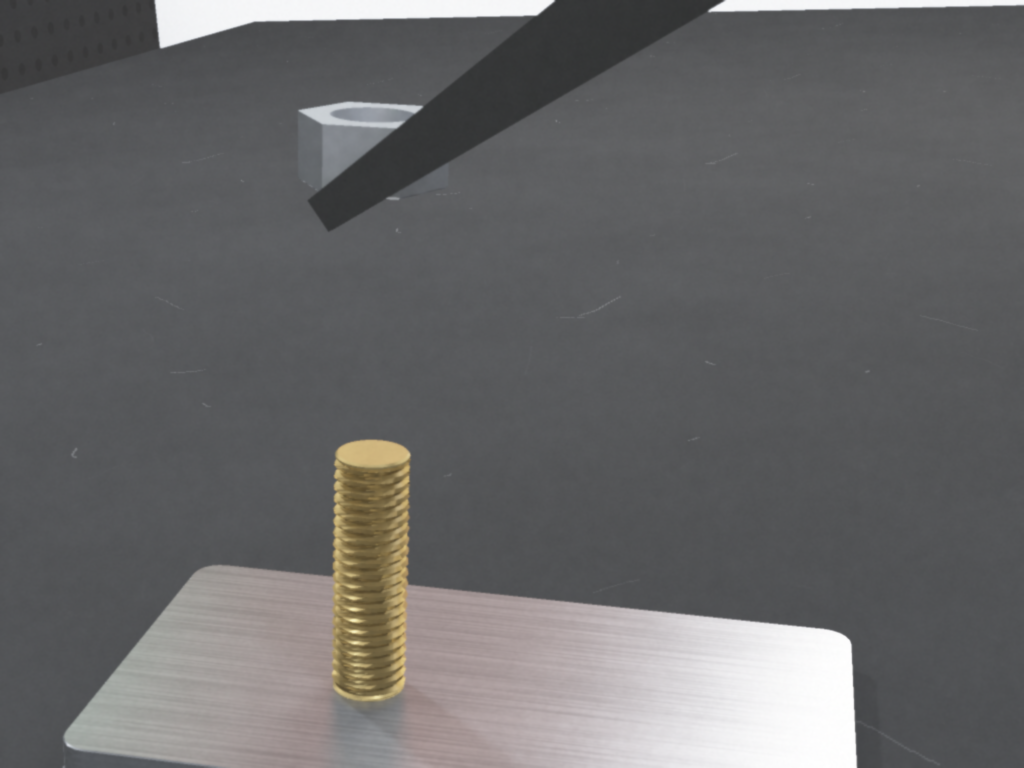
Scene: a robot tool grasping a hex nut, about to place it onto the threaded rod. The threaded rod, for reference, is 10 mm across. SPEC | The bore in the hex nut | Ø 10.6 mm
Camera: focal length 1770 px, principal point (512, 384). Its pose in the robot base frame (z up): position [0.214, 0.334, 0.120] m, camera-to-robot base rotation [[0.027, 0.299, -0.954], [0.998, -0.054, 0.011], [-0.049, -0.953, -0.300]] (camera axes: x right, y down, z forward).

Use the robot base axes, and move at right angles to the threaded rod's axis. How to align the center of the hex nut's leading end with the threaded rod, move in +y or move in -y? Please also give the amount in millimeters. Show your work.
Move right ≈ 0.6 mm, along [-0.04, 1.00, -0.09]
Move away from the camera ≈ 0.8 mm, along [-1.00, -0.04, 0.02]
y: 0.6 × 1.0 + 0.8 × -0.04 = 0.6 mm
So: +y, 0.6 mm

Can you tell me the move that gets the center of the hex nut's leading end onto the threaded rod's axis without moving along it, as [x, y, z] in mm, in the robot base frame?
[-0.9, 0.6, 0.0]

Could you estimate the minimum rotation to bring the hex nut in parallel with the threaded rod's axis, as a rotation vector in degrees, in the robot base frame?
[0, 0, 0]

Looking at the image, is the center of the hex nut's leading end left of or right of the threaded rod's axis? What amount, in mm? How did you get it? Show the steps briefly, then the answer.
Leading end at (372, 184), threaded rod at (372, 452)
Gap along the axis ≈ 35.2 mm
Pushed straight on, it lands at (368, 454)
Its miss has a component of 4.6 px left
Scale that way ≈ 7.81 px/mm
Offset = 4.6 / 7.81 = 0.6 mm
So: left, 0.6 mm

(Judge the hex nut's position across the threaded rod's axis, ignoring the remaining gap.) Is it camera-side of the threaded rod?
Yes.

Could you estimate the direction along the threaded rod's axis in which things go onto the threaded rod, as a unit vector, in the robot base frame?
[-0.02, -0.09, -1.00]

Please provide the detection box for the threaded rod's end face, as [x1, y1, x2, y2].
[335, 439, 409, 465]

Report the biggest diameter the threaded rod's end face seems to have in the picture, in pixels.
74 px

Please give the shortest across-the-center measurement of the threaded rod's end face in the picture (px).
26 px

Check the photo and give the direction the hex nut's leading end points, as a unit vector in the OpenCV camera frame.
[-0.04, 0.95, 0.32]

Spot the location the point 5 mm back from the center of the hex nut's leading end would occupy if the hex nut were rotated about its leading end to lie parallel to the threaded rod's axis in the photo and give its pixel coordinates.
(373, 143)

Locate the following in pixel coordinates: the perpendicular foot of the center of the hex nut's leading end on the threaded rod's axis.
(377, 182)

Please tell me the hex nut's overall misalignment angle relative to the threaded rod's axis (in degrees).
0°
